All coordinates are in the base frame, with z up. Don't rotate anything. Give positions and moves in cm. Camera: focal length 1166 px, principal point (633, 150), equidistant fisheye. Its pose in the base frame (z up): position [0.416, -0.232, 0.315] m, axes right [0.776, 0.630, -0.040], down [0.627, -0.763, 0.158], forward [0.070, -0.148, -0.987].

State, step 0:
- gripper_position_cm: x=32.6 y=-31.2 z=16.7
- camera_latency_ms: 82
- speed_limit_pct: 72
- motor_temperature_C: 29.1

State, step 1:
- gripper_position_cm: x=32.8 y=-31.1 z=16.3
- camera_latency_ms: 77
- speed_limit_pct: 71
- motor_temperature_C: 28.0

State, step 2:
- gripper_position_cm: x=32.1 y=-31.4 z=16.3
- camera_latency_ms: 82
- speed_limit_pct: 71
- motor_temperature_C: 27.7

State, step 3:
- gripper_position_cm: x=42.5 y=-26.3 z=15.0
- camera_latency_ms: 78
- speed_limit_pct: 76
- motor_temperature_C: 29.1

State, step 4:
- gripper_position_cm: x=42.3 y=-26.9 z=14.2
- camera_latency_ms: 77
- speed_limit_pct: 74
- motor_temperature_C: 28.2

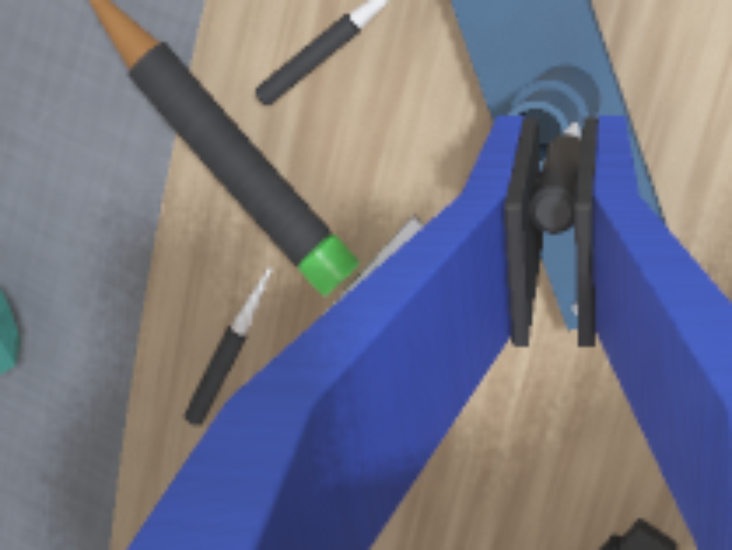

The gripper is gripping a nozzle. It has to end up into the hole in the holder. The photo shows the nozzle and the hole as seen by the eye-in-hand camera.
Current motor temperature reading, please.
28.2 C
